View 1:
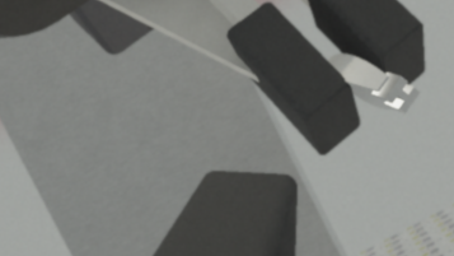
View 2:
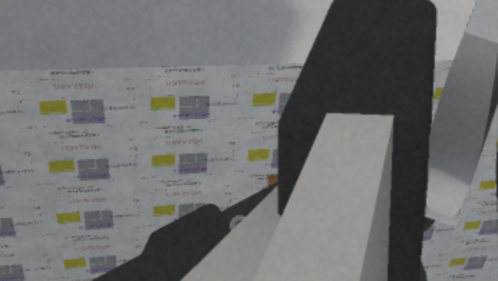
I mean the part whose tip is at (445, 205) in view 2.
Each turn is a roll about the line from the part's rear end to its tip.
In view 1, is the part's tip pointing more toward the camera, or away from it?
Toward
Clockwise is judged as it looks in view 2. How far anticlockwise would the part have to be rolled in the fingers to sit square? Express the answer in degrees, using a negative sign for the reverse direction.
16
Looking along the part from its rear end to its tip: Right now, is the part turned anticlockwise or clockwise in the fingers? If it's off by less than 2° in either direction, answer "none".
Clockwise
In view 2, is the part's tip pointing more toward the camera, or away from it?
Away
